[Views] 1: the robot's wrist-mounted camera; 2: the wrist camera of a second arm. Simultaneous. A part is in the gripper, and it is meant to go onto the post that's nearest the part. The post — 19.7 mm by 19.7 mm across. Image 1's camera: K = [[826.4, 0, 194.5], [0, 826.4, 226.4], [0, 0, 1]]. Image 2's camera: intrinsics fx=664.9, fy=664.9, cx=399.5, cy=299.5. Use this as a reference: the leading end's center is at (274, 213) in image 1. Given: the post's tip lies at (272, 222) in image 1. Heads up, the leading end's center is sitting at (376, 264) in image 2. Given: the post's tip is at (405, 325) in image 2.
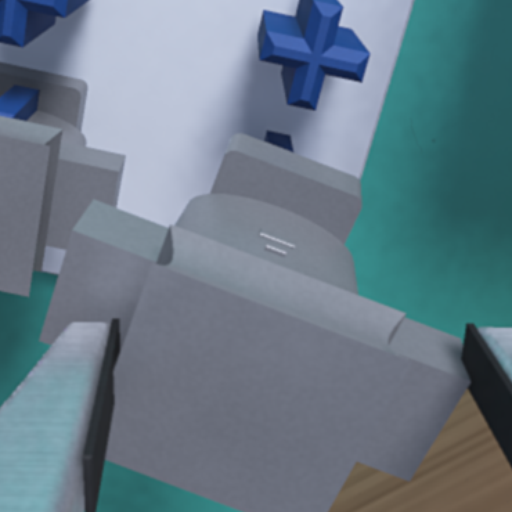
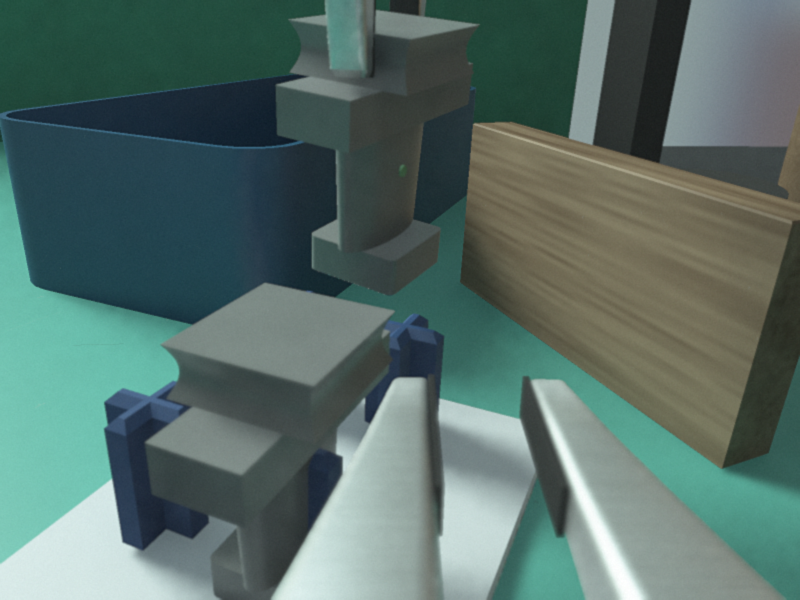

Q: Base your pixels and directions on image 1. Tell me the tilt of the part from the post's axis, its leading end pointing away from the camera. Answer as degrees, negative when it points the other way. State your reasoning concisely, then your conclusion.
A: Leading end at (274, 213)
50 mm back along its center line: (244, 375)
If it were straight, that would be at (287, 363)
The difference has a component of 10.4 px farther from the camera
At about 7.06 px/mm, that's 10.4 / 7.06 = 1.5 mm
Its back end leans asin(1.5 / 50) = 2° that way, so its leading end points closer to the camera
Answer: -2

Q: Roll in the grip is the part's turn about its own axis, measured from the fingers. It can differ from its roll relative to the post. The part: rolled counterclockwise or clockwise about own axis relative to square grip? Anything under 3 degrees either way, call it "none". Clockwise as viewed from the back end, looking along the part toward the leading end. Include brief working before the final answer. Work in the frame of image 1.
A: Across its leading end, its midline runs from (211, 189) to (336, 237)
Square in the fingers, that would run from (207, 208) to (342, 218)
So it's rolled about 18° clockwise
Answer: clockwise

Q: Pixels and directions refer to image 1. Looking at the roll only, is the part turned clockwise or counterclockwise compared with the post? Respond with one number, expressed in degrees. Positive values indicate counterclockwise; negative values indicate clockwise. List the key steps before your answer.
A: Across its leading end, its midline runs from (211, 189) to (336, 237)
Matched to the post, that would run from (209, 196) to (339, 229)
So it's rolled about 7° clockwise
Answer: -7

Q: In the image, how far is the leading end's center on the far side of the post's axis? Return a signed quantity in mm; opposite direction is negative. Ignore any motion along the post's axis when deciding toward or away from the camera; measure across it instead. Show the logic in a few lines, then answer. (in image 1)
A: Image 1: leading end at (274, 213), post at (272, 222)
Image 2: leading end at (376, 264), post at (405, 325)
Let g be the gap along the axis, d the offset away from image 1's camera, and s the offset to the right in image 1
s ≈ 0.4 mm
In image 1 it looks -1.6 mm out along the axis: 0.38 g + 0.93 d = -1.6
In image 2 it looks 14.8 mm out along the axis: 0.9 g - 0.02 d + 0.43 s = 14.8
Solving: g = 16.1 mm, d = -8.3 mm
Answer: -8.3

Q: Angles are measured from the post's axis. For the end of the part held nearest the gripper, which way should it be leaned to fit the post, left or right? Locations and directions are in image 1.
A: right
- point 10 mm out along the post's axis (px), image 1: (274, 242)
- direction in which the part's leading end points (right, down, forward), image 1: [0.16, -0.41, 0.90]
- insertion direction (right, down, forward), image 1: [0.05, -0.38, 0.92]
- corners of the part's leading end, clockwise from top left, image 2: (309, 268), (362, 236), (439, 260), (391, 297)
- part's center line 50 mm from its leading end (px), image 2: (386, 56)
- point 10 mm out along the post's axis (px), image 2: (407, 289)
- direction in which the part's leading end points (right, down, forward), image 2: [-0.06, 0.86, 0.50]
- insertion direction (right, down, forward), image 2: [-0.04, 0.92, 0.40]
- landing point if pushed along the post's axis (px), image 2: (374, 322)
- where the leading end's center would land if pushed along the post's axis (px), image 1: (271, 183)
